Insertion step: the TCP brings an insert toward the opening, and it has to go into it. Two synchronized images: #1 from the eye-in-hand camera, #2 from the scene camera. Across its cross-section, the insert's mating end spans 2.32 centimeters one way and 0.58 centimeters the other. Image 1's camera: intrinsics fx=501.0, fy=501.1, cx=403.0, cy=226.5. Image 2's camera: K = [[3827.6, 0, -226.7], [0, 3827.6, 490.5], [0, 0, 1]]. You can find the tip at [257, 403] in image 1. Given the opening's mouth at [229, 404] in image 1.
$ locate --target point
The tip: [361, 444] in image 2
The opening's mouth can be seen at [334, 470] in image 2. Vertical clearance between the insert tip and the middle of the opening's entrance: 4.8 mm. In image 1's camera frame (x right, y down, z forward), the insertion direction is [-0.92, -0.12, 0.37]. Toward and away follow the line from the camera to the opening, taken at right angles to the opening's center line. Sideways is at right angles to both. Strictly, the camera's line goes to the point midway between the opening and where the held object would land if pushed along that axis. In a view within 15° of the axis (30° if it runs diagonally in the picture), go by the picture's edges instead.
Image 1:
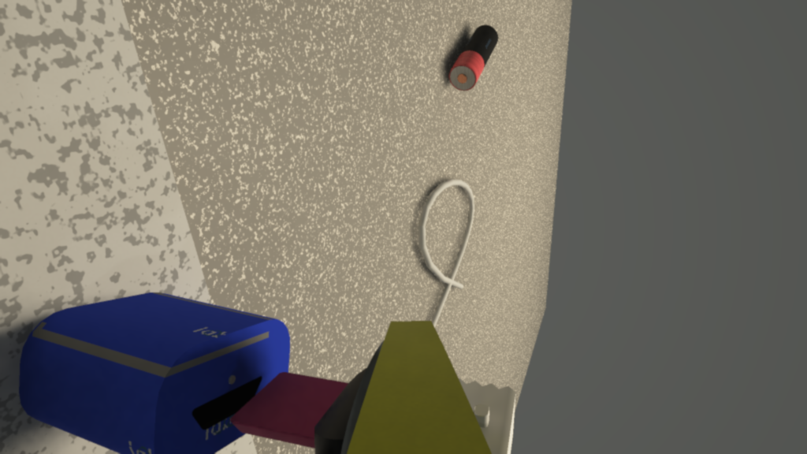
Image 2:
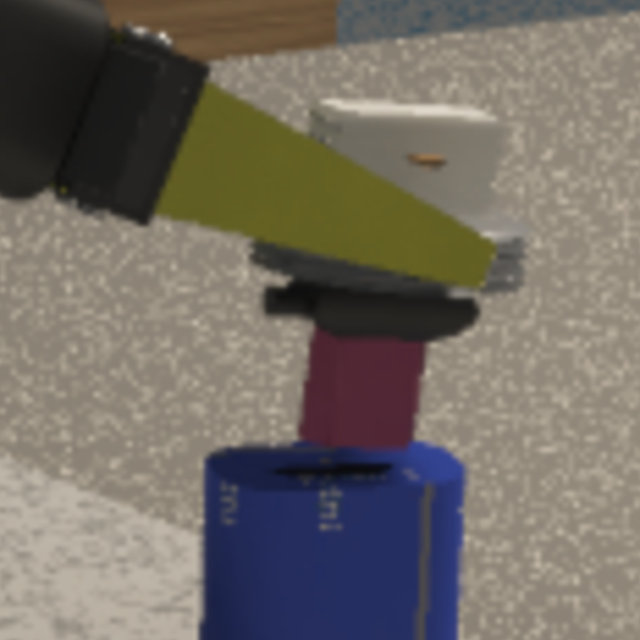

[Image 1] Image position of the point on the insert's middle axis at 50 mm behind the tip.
[459, 443]
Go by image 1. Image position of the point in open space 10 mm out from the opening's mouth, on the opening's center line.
[263, 414]
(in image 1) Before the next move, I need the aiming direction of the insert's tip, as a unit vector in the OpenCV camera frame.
[-0.96, -0.08, 0.27]
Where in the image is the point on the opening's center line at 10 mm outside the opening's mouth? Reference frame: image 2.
[337, 416]
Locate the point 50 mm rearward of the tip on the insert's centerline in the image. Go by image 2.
[400, 168]
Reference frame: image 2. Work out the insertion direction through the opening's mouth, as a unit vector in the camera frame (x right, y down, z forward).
[0.01, 0.95, 0.30]
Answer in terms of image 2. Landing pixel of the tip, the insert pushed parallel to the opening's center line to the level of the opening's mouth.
[360, 469]
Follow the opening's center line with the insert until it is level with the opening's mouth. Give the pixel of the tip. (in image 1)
[242, 398]
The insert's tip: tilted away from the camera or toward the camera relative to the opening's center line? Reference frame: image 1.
toward
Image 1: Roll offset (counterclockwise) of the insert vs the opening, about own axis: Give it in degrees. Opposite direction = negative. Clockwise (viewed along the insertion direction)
9
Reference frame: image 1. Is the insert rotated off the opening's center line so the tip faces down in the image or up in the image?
down
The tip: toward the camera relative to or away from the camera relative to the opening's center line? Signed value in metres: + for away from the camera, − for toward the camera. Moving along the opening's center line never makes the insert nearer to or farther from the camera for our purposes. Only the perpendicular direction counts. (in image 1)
0.0042
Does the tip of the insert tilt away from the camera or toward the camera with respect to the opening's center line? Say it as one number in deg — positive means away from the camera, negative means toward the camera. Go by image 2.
-4
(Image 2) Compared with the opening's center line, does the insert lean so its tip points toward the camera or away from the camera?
toward
